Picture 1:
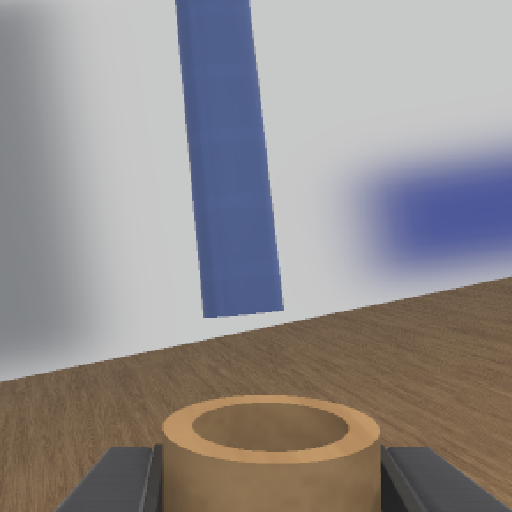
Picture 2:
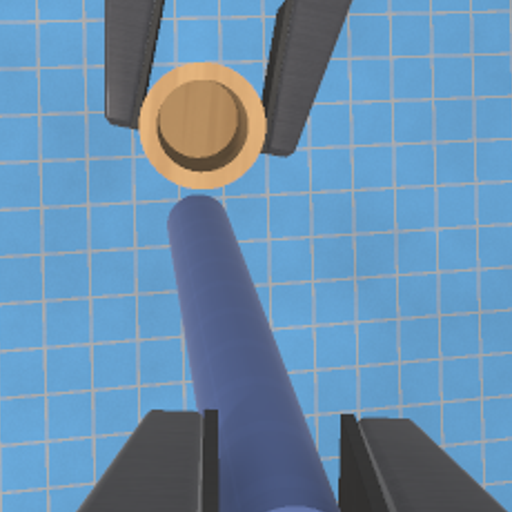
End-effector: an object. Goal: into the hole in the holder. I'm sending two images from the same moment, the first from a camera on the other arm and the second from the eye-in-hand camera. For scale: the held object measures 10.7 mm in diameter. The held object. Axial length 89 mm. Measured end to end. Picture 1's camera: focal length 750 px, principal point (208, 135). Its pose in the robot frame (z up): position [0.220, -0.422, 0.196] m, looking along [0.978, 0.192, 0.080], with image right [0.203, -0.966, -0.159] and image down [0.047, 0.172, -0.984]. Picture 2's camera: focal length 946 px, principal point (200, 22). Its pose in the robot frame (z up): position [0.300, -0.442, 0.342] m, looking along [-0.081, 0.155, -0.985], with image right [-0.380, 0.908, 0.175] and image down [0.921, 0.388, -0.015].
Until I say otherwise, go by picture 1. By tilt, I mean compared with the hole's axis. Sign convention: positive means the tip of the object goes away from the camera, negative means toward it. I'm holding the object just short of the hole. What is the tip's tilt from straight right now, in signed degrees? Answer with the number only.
-8
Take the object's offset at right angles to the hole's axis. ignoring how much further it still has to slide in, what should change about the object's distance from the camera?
make it closer
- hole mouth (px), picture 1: (270, 424)
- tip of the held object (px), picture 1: (243, 313)
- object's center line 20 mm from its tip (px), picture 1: (228, 165)
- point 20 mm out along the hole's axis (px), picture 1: (267, 240)
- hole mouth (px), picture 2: (202, 125)
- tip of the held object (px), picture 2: (197, 224)
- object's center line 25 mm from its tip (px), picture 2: (212, 277)
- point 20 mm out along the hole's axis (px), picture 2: (206, 132)
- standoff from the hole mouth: 9 mm
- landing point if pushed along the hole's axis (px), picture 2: (196, 216)
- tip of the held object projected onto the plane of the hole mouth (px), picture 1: (244, 385)
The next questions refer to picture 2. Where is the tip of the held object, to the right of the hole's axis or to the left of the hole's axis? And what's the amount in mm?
left, 1 mm
